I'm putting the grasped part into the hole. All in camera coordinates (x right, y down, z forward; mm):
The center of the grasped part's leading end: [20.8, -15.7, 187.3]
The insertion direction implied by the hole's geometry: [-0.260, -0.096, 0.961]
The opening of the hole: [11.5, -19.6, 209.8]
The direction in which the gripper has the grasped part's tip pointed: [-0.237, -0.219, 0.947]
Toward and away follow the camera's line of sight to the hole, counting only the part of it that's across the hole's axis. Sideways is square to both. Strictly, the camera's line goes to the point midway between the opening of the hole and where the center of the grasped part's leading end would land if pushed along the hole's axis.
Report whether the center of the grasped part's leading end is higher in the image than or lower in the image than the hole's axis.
lower
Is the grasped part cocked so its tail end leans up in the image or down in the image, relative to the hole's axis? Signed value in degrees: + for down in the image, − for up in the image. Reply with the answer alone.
7.1
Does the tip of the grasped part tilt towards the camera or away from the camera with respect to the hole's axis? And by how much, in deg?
away, 1.0°
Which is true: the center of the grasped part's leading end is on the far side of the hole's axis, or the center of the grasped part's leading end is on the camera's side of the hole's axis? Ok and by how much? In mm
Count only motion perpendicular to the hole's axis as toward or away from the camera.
far side, 3.1 mm
